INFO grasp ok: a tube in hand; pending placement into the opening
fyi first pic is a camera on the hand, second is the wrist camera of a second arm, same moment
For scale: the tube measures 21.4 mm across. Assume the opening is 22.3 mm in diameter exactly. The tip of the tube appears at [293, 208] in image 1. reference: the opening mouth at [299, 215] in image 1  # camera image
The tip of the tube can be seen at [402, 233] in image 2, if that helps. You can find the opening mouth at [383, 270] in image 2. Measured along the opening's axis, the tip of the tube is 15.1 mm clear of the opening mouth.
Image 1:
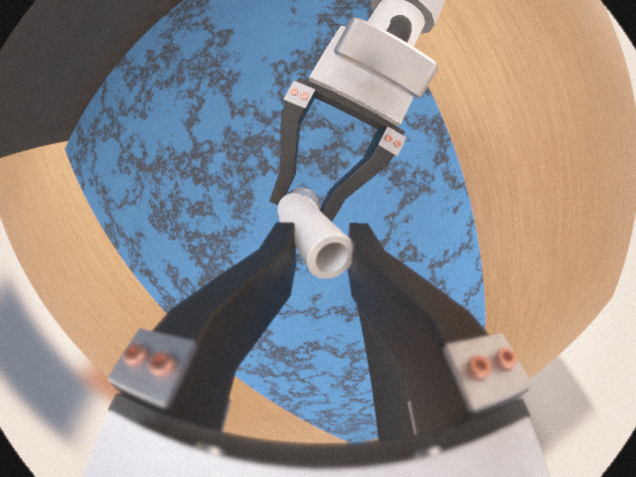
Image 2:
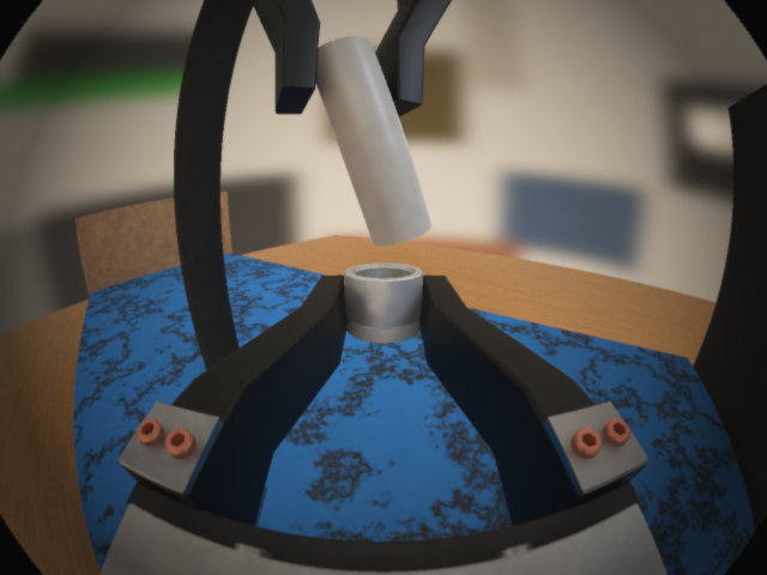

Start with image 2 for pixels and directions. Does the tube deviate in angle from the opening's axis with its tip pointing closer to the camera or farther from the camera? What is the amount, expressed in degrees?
10° farther
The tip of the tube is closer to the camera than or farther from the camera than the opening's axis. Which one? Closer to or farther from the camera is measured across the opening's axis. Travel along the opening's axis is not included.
Closer
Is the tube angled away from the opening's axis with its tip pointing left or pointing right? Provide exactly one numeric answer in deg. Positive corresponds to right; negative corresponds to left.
18
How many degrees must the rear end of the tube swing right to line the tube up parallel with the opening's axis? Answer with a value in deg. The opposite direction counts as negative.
18
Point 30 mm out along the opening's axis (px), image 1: [294, 232]
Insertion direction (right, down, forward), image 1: [0.02, -0.45, 0.89]
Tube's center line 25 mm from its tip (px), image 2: [379, 164]
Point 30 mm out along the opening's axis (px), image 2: [383, 192]
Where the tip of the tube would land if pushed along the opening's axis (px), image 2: [401, 275]
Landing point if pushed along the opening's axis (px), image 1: [295, 201]
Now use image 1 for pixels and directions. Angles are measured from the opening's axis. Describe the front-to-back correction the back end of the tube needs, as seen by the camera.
Leaning away from the camera
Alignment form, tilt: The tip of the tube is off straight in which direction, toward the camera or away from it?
The tip is off straight by 7° away from the camera.
